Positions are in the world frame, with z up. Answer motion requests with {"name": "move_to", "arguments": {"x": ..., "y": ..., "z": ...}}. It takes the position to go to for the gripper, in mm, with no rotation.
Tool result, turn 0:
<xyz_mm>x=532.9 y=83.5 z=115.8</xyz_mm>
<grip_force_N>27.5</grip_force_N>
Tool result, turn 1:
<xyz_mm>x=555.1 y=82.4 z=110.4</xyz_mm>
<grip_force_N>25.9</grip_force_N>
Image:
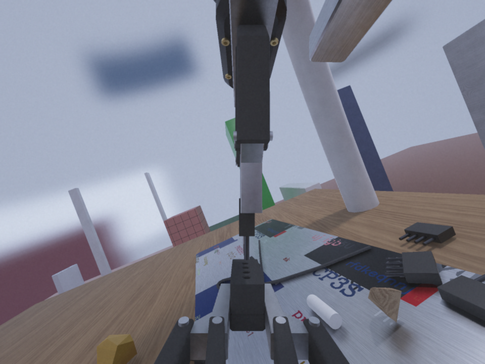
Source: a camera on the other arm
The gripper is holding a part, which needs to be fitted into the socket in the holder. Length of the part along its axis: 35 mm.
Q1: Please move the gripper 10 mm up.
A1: {"name": "move_to", "arguments": {"x": 555.1, "y": 82.4, "z": 120.4}}
